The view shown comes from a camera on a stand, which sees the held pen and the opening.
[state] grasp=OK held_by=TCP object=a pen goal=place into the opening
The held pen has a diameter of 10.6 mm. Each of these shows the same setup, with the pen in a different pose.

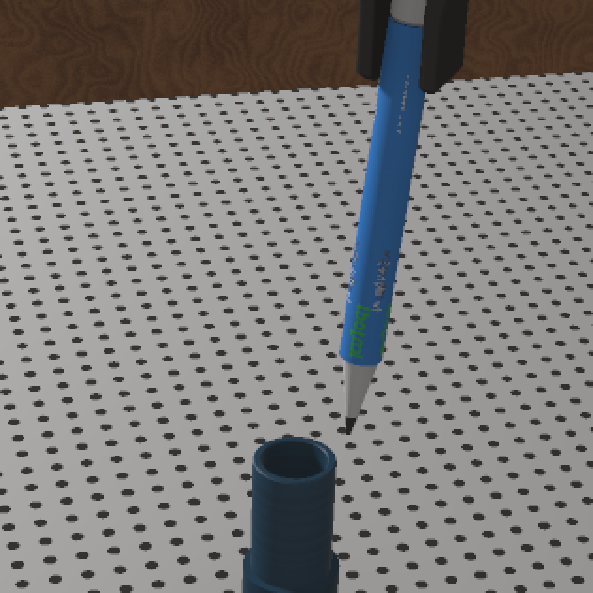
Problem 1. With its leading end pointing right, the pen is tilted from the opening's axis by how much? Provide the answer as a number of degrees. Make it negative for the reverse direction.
-5

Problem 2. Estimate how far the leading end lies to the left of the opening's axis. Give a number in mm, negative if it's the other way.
-12.8

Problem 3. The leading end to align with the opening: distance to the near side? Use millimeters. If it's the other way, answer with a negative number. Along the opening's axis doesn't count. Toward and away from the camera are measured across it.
5.7

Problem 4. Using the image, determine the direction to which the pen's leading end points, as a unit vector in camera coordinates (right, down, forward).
[-0.18, 0.86, 0.48]

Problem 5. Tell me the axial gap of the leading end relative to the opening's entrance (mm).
4.1 mm

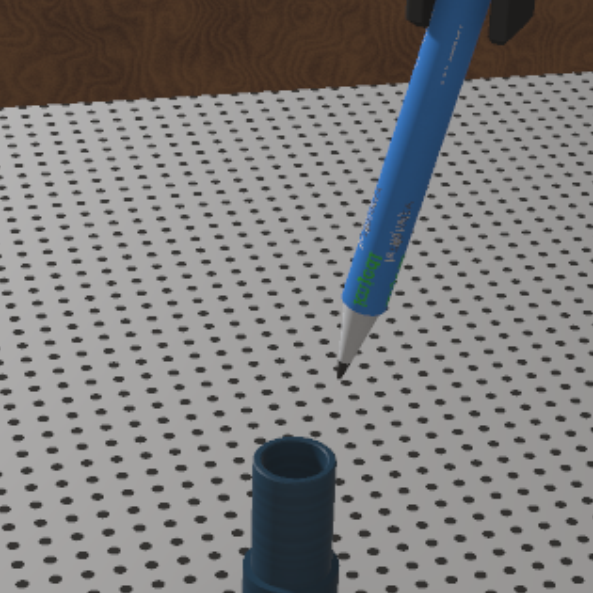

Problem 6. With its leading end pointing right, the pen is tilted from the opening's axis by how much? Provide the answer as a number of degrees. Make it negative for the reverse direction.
-12

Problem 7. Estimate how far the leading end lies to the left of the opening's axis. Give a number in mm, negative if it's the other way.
-9.6

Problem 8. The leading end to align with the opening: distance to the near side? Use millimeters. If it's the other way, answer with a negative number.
-7.7

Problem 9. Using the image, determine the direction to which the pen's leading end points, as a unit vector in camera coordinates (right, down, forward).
[-0.31, 0.77, 0.56]

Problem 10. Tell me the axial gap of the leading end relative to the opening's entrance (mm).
28.6 mm

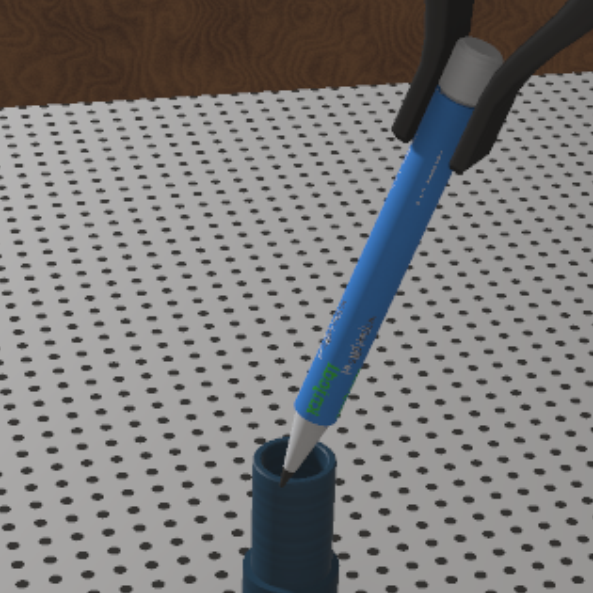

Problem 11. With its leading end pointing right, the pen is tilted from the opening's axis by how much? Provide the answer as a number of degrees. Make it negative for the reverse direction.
-19

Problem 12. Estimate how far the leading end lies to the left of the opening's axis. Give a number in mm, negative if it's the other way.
3.0

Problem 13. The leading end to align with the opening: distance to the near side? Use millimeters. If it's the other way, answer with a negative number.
-14.1

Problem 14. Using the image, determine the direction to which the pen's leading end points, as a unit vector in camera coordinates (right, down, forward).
[-0.41, 0.79, 0.45]

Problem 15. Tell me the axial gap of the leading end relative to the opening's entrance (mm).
1.8 mm

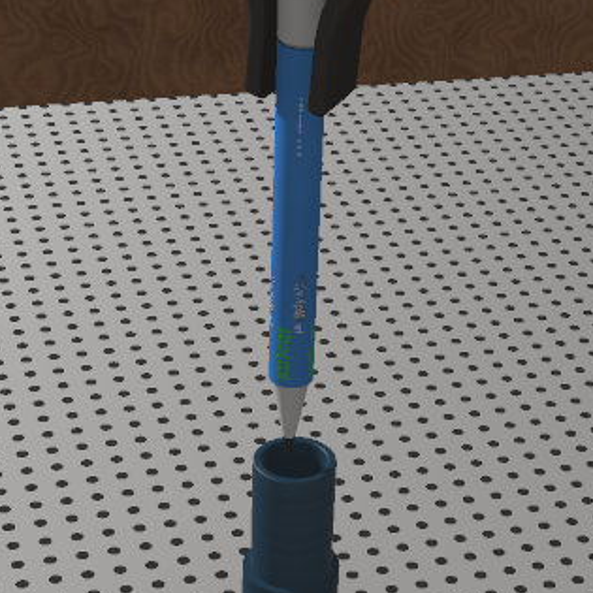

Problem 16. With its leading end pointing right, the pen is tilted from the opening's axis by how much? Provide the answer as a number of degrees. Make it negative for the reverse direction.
0

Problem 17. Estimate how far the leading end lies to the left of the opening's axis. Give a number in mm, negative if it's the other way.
1.6

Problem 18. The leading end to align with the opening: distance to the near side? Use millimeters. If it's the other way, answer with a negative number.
-0.3

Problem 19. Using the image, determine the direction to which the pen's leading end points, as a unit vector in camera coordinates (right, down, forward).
[-0.09, 0.84, 0.54]

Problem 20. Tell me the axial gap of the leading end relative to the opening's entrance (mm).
1.6 mm

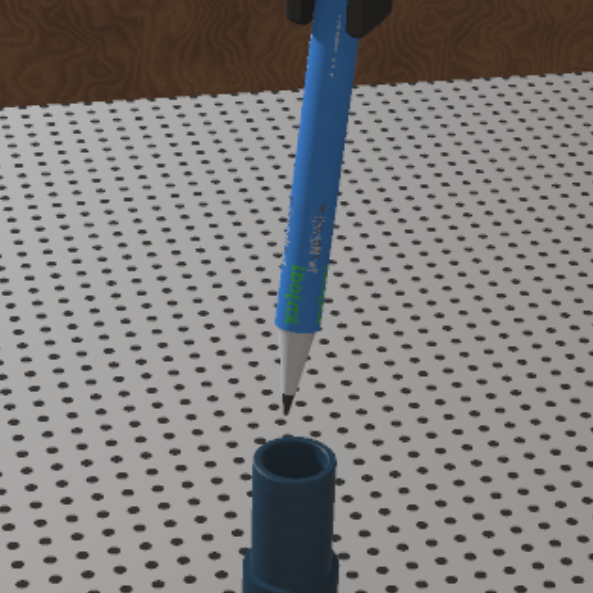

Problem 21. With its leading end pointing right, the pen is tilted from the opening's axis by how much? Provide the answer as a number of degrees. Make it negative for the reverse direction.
-5

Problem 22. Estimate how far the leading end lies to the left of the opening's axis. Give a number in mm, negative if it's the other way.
2.5

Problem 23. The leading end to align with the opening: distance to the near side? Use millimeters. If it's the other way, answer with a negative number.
-5.0

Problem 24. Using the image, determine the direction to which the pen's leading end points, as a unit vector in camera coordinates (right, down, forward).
[-0.16, 0.93, 0.33]

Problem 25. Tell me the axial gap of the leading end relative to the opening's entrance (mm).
16.1 mm

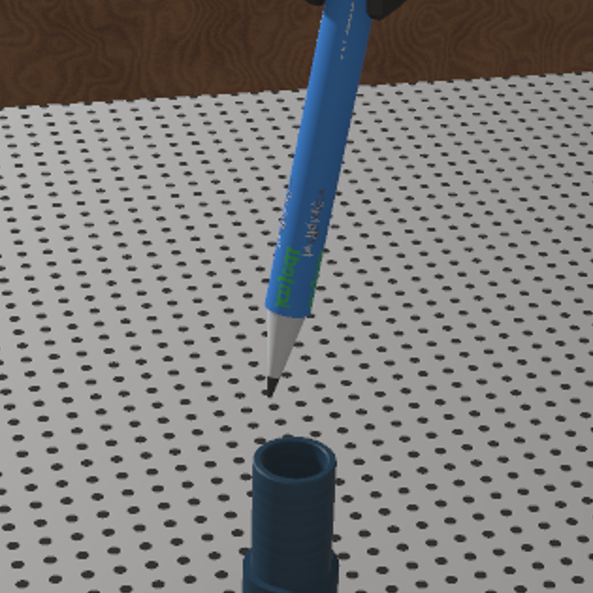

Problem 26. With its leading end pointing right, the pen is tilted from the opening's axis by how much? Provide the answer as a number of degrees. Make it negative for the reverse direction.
-9

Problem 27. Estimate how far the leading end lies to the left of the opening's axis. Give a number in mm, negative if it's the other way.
6.4

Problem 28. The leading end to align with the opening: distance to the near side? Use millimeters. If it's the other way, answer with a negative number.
-11.0

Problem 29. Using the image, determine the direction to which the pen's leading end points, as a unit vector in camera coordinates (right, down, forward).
[-0.23, 0.90, 0.37]

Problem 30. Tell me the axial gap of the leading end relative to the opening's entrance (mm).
24.8 mm

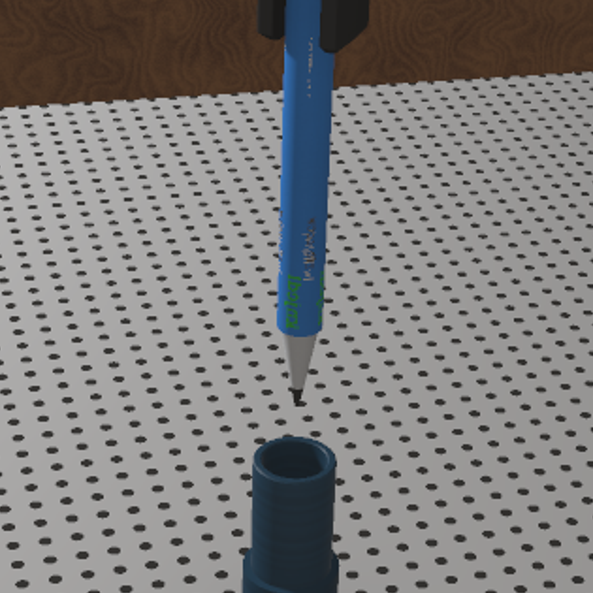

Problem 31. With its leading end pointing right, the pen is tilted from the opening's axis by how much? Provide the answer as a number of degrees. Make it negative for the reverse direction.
0

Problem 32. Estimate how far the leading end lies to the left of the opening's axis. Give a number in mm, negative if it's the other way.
0.0

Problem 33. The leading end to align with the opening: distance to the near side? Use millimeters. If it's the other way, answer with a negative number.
0.0

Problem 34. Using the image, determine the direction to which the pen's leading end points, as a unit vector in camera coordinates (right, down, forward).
[-0.09, 0.84, 0.54]

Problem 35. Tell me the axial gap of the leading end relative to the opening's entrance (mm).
15.5 mm

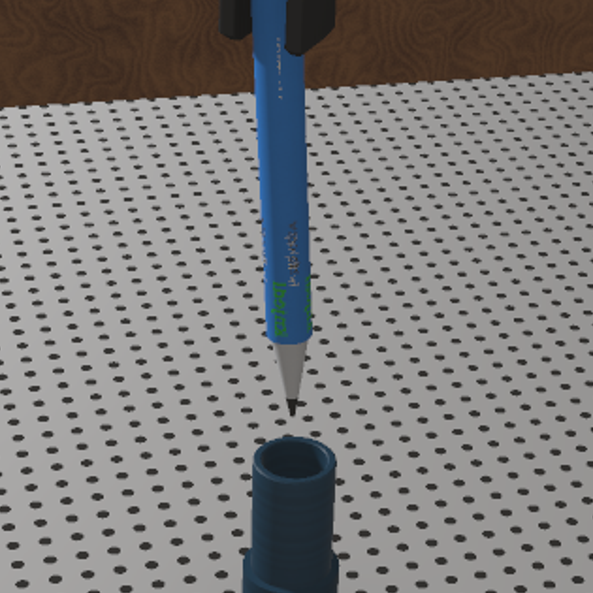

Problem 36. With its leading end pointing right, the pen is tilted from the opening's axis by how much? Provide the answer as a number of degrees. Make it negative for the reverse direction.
4

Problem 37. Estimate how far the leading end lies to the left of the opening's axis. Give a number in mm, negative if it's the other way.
0.9

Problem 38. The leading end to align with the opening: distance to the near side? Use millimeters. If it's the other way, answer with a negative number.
-3.8

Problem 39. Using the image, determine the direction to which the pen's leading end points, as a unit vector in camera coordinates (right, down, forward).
[-0.03, 0.86, 0.51]

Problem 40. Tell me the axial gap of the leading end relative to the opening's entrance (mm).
15.0 mm
